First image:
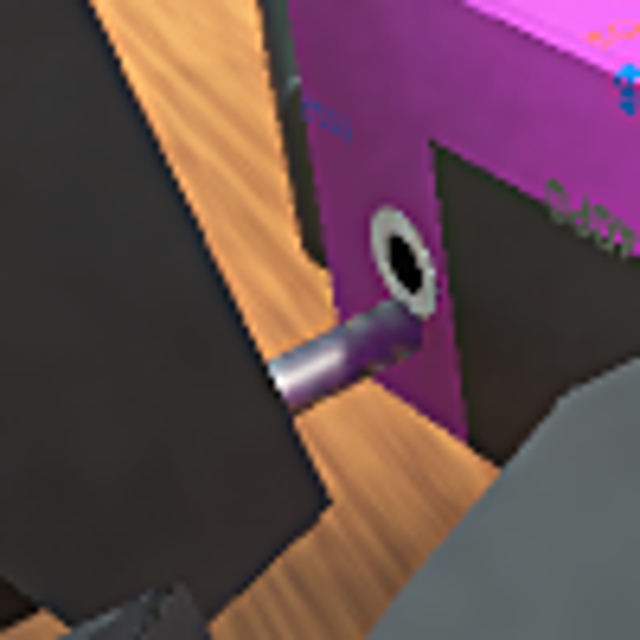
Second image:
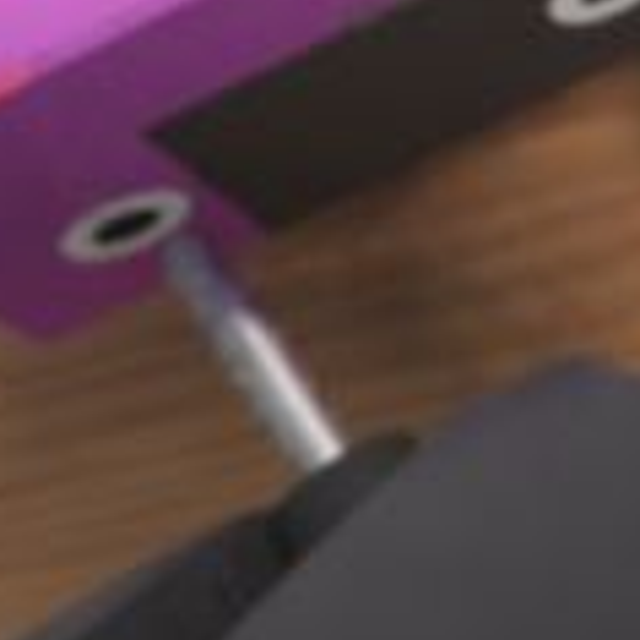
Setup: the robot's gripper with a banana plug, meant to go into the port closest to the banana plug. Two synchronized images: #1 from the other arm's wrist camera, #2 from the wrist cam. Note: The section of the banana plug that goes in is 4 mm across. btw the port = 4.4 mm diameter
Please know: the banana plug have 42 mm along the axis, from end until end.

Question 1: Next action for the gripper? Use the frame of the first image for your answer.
Swing the banana plug's rear end 3 degrees up in the image and 11 degrees away from the camera, pivoting on its tip. Shift the banana plug 0.38 cm up in the image. Then slide it straight in.
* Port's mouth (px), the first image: [404, 263]
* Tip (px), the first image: [407, 323]
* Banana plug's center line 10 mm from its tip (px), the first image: [295, 381]
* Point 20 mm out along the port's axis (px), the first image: [139, 374]
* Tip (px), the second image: [184, 245]
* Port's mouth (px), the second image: [126, 225]
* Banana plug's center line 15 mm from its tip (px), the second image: [314, 444]
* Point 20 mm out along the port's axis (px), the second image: [249, 537]
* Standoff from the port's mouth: 0.15 cm
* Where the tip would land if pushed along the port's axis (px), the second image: [176, 224]
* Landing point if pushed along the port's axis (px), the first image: [426, 315]
